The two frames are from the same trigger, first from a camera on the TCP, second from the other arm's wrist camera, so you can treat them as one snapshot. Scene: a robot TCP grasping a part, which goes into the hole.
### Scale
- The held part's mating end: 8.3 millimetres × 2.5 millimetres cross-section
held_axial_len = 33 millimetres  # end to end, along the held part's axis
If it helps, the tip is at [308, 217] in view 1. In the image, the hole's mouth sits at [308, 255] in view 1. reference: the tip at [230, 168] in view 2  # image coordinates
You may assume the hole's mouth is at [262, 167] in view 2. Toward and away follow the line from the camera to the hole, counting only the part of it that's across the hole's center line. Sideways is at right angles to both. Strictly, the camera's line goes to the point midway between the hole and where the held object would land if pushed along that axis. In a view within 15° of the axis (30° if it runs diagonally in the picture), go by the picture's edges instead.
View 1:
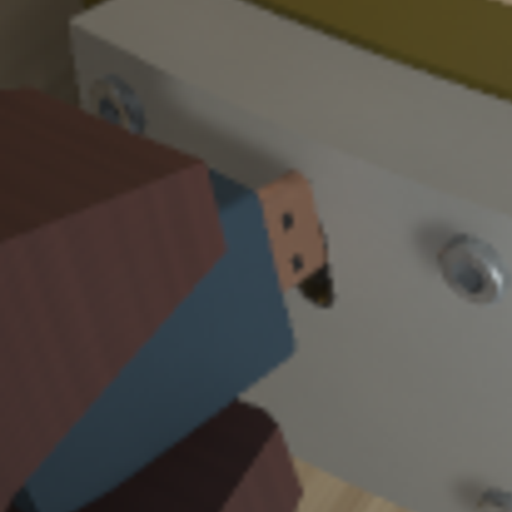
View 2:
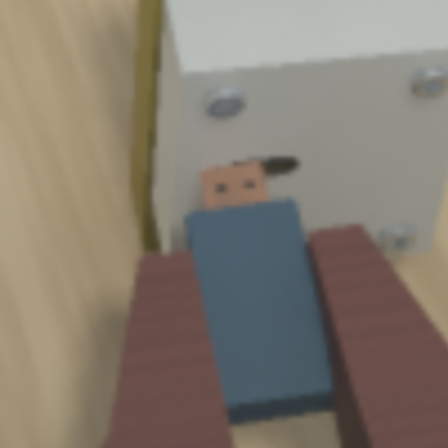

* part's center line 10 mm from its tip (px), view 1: [218, 275]
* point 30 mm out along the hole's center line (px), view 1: [56, 473]
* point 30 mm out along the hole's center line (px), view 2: [310, 373]
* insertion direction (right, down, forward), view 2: [-0.13, -0.68, 0.72]
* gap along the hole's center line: 0 mm
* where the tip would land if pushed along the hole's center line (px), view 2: [230, 166]
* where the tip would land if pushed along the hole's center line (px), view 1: [311, 215]

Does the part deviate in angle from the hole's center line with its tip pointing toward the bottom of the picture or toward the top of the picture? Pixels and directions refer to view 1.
down

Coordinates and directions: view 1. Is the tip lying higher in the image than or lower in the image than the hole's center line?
higher

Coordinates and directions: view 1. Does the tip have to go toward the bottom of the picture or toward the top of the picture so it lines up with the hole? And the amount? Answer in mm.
down, 2 mm

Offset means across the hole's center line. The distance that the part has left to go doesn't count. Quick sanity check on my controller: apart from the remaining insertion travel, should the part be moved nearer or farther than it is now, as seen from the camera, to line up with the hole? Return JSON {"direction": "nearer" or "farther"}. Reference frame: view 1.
{"direction": "farther"}

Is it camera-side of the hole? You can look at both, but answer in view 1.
Yes.
